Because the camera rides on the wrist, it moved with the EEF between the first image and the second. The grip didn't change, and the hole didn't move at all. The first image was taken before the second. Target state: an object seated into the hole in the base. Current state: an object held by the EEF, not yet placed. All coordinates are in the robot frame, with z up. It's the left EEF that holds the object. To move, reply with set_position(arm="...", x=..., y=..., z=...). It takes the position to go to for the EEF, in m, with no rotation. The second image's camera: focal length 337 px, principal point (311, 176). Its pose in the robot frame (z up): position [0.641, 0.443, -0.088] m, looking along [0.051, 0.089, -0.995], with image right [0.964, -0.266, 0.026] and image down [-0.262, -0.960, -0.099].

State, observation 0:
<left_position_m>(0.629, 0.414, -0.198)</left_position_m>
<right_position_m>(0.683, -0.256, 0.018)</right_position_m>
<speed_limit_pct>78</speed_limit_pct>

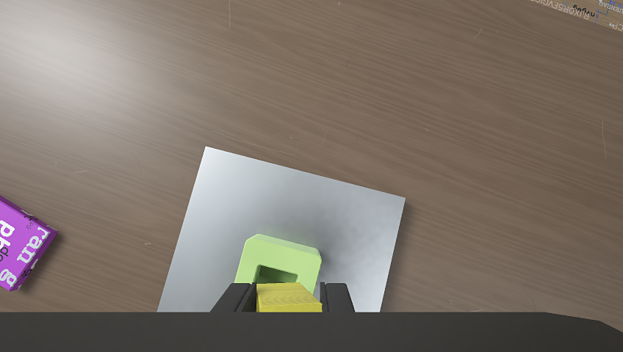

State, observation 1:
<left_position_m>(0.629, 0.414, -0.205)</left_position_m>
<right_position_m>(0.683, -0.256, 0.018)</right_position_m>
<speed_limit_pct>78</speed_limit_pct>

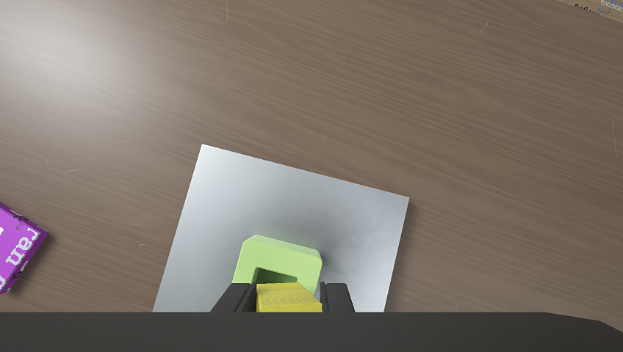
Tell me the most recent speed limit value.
78%
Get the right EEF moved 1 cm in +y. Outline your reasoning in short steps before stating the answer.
Now at (0.683, -0.256, 0.018)
Move by (0.000, 0.010, 0.000)
x: 0.683 + 0.000 = 0.683
y: -0.256 + 0.010 = -0.246
z: 0.018 + 0.000 = 0.018
Answer: set_position(arm="right", x=0.683, y=-0.246, z=0.018)
